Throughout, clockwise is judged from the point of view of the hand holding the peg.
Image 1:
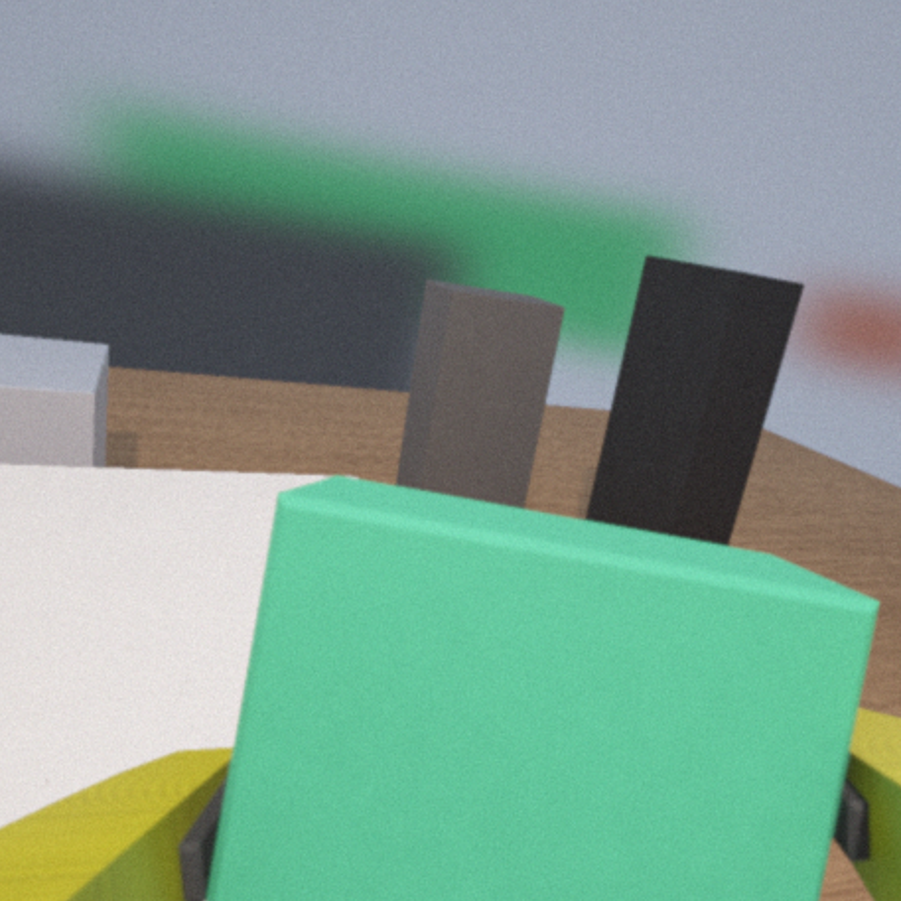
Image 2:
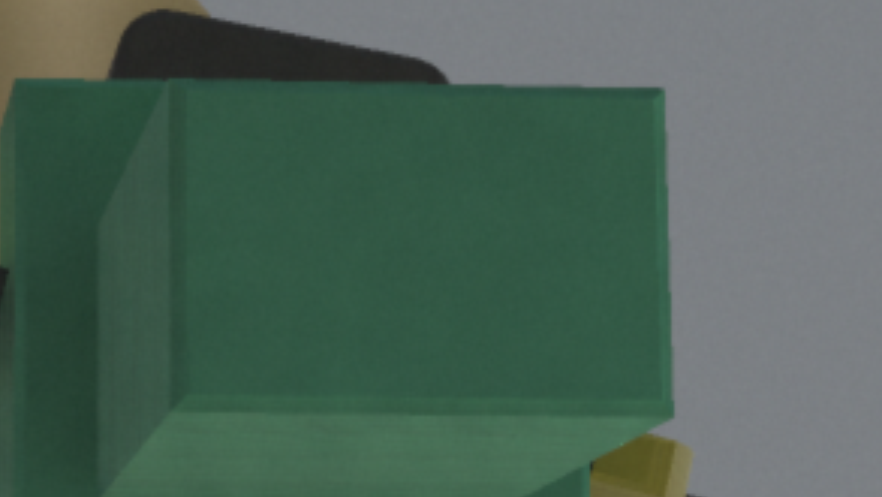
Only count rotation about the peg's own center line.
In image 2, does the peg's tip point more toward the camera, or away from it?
Toward

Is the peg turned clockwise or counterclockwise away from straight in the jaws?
Clockwise

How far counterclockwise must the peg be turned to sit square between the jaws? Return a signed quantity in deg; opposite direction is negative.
14

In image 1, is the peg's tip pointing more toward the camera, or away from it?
Away
